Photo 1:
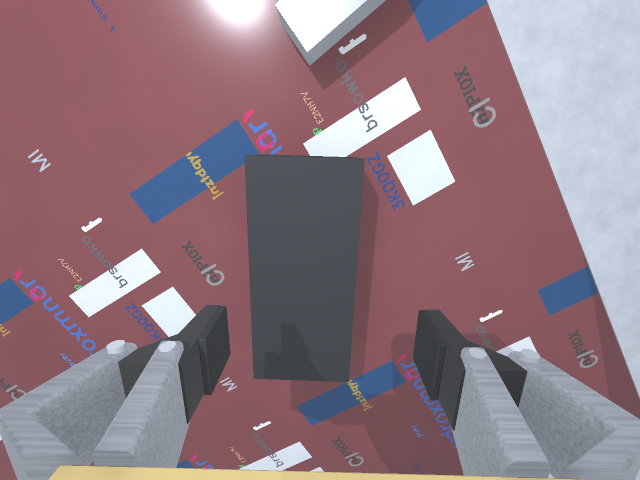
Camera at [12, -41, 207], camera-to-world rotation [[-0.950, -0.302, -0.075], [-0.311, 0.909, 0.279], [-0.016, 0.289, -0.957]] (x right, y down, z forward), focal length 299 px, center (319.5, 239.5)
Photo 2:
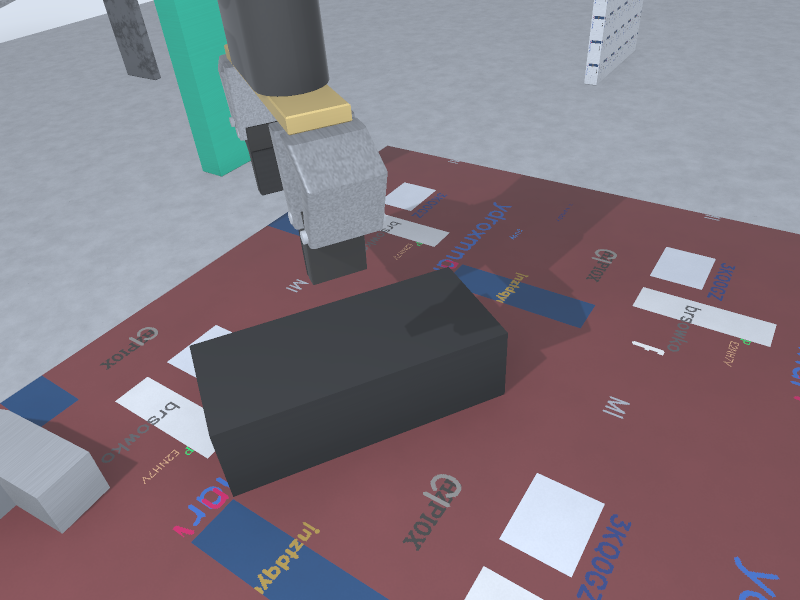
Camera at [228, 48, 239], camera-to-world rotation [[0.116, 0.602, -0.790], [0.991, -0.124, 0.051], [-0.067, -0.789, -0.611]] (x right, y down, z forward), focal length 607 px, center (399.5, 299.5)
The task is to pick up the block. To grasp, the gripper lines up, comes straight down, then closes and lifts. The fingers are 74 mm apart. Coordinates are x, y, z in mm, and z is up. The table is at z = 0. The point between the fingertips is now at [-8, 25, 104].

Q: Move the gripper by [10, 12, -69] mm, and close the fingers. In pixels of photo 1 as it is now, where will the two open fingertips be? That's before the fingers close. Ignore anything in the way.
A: [242, 277] and [360, 279]

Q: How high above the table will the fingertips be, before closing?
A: 35 mm

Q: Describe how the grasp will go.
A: It's held firmly, and lifts cleanly.

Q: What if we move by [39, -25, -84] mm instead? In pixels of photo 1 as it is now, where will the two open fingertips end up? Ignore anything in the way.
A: [218, 204] and [335, 206]

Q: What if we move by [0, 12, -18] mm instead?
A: [235, 328] and [393, 331]
